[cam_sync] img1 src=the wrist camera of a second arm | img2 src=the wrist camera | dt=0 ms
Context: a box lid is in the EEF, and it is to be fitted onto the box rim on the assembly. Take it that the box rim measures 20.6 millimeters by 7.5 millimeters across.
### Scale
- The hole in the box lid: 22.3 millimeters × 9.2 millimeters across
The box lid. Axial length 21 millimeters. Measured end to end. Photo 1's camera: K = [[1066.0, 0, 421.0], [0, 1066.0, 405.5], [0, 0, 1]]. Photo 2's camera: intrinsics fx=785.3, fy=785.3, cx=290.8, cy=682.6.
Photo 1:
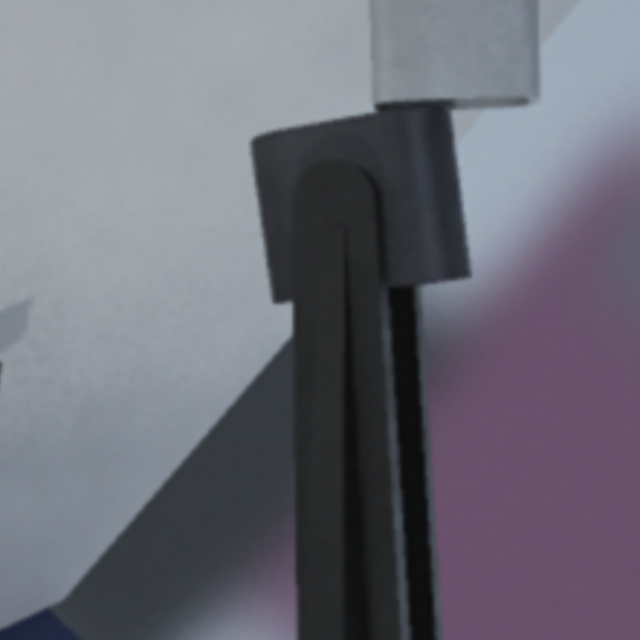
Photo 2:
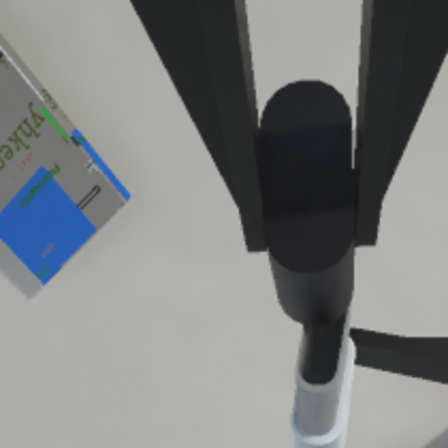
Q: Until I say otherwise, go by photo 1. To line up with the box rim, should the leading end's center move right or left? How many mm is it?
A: Right, 13 mm

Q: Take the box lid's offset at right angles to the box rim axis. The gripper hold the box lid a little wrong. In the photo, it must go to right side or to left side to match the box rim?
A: Right side

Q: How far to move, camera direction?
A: 5 mm toward the camera.

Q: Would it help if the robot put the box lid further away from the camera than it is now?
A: No

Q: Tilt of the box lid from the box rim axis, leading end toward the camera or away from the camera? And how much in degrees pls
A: Toward, 1°

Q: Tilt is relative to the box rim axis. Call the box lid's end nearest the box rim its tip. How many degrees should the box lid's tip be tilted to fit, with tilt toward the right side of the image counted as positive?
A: 6°

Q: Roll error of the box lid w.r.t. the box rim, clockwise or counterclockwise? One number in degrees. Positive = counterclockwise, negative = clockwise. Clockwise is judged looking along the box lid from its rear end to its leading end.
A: 12
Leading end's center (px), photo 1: (349, 126)
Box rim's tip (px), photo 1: (456, 104)
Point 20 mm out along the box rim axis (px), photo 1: (461, 267)
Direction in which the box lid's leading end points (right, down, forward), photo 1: [-0.13, -0.99, -0.09]
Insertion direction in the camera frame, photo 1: [-0.03, -1.00, -0.07]
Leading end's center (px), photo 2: (313, 245)
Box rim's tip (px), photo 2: (323, 333)
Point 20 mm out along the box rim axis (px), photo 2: (324, 271)
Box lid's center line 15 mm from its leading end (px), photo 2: (309, 199)
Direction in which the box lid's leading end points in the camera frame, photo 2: [0.07, -0.09, 0.99]
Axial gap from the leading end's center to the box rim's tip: 1 mm
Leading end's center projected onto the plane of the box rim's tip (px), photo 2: (314, 250)
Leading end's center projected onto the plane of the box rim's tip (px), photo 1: (349, 115)
